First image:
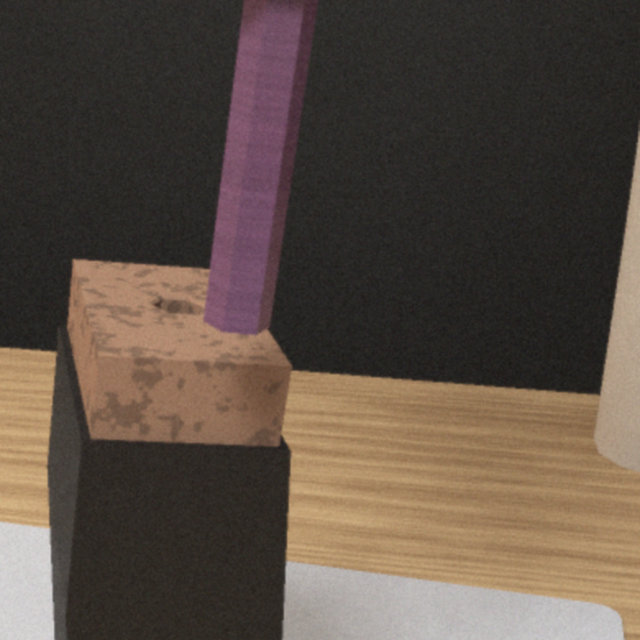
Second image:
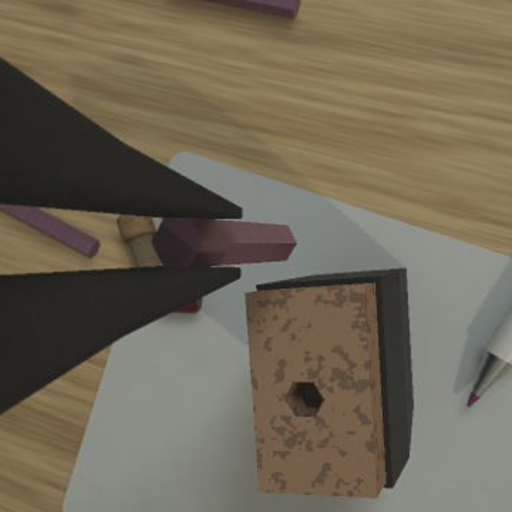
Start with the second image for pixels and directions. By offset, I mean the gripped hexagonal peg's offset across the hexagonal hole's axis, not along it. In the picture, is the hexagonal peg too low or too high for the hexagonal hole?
It's too high in the picture.
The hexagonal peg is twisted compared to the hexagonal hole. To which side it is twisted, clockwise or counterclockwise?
Clockwise
